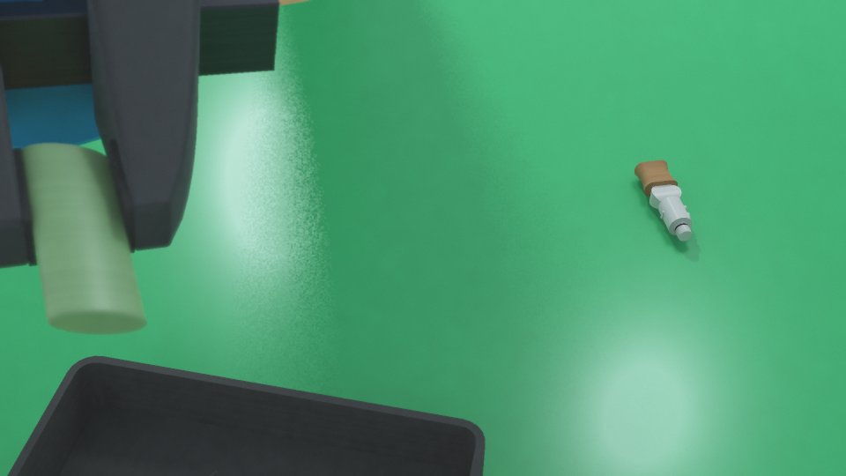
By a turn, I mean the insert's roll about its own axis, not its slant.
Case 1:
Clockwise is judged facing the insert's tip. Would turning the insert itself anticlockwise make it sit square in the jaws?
Yes
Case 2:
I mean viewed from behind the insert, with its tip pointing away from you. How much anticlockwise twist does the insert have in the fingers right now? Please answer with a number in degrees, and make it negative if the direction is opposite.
17
